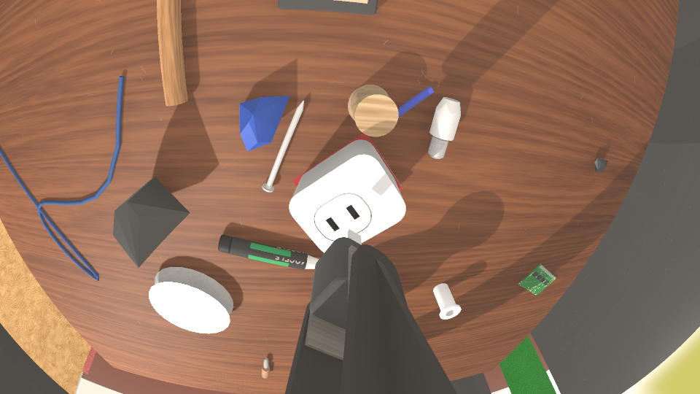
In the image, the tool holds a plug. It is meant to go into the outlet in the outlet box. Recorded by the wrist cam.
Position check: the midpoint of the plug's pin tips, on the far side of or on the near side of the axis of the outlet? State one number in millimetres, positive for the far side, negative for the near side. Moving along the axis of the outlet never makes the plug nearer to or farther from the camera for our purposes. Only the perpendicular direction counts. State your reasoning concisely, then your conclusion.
Leading end at [346, 242], outlet at [342, 218]
Gap along the axis ≈ 19.0 mm
Pushed straight in, it lands at [346, 222]
Its miss has a component of 4.4 px to the far side
Scale that way ≈ 1.7 px/mm
Offset = 4.4 / 1.7 = 2.6 mm
Answer: 2.6
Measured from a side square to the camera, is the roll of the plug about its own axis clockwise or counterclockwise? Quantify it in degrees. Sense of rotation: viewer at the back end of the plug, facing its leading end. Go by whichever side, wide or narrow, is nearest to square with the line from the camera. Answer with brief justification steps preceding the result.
Across its leading end, its midline runs from [340, 239] to [351, 245]
Square to the camera, that would run from [339, 242] to [353, 242]
So it's rolled about 35° clockwise
Answer: Clockwise, 35 deg
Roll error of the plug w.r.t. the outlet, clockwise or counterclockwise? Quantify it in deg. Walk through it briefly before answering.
Across its leading end, its midline runs from [340, 239] to [351, 245]
Matched to the outlet, that would run from [342, 238] to [350, 247]
So it's rolled about 21° counterclockwise
Answer: Counterclockwise, 21 deg
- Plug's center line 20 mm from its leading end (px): [346, 269]
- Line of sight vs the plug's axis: 33 deg
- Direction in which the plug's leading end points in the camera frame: [-0.02, -0.41, 0.91]
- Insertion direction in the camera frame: [0.00, -0.40, 0.92]
